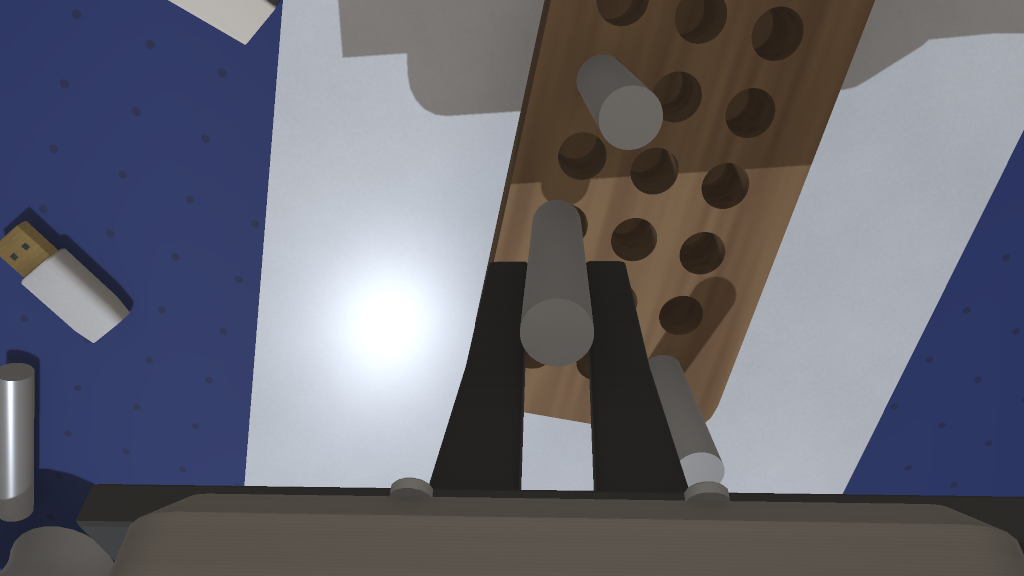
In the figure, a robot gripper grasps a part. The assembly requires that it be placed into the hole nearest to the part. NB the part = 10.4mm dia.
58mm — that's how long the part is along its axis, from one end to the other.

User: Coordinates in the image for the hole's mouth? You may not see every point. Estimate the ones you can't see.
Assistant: (564, 226)
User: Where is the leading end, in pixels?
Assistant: (556, 223)
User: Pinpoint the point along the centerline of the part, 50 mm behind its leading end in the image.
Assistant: (556, 312)
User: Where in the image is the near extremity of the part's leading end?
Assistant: (551, 200)
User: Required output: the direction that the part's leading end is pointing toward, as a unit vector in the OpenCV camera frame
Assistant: [0.06, -0.35, 0.94]
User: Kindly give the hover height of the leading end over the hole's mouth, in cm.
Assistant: 1.0 cm
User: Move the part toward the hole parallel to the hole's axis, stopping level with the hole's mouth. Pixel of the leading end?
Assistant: (553, 208)
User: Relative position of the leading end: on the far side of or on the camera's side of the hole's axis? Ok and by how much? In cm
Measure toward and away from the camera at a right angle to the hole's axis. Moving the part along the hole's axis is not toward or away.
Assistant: camera's side, 0.5 cm
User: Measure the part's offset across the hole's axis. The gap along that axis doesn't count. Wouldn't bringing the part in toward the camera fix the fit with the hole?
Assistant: No
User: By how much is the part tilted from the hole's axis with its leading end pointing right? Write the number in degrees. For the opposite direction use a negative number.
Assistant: 3
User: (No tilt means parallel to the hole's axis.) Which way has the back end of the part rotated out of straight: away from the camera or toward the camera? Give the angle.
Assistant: Toward the camera, 5°
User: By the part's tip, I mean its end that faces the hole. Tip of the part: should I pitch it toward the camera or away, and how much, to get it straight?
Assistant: Toward, 5°
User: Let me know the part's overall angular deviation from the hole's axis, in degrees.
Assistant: 5 deg
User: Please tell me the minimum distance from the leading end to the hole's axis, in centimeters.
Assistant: 0.5 cm
